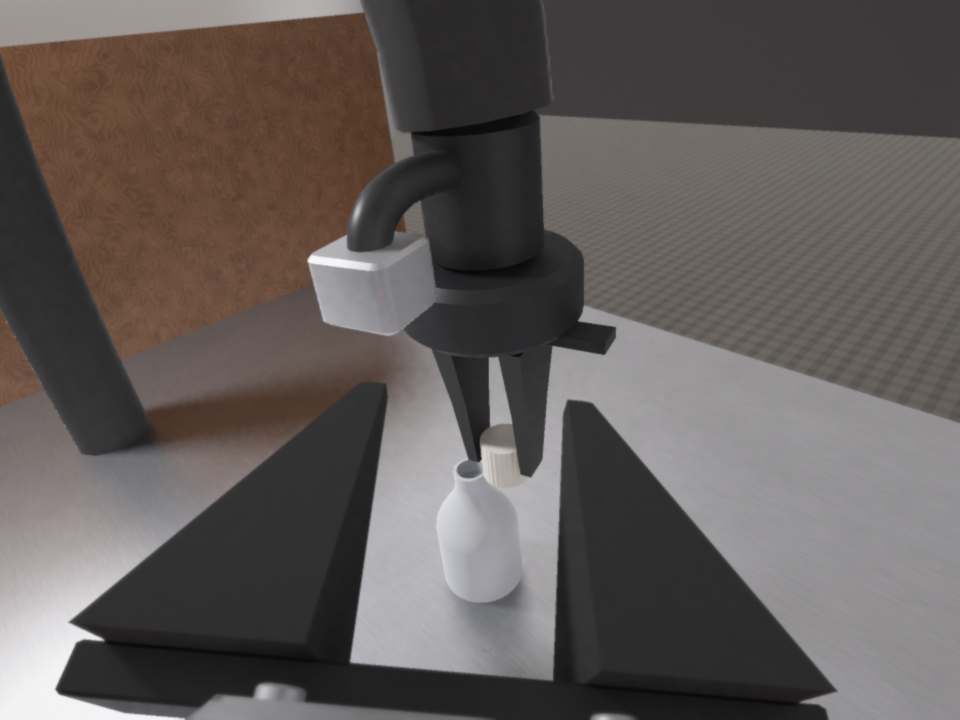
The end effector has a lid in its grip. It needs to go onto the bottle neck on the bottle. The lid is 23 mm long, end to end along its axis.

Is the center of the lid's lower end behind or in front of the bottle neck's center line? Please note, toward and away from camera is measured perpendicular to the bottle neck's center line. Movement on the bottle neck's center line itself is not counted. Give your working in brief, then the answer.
Leading end at x=506, y=471, bottle neck at x=470, y=468
Gap along the axis ≈ 4.4 mm
Pushed straight on, it lands at x=507, y=478
Its miss has a component of 13.2 px toward the viewer
Scale that way ≈ 1.26 px/mm
Offset = 13.2 / 1.26 = 10.5 mm
So: In front

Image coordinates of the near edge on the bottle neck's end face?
x=471, y=480

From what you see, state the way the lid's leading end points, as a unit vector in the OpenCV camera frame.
[0.09, 0.85, 0.52]

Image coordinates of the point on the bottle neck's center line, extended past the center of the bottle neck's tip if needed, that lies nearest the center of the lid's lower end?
x=469, y=462
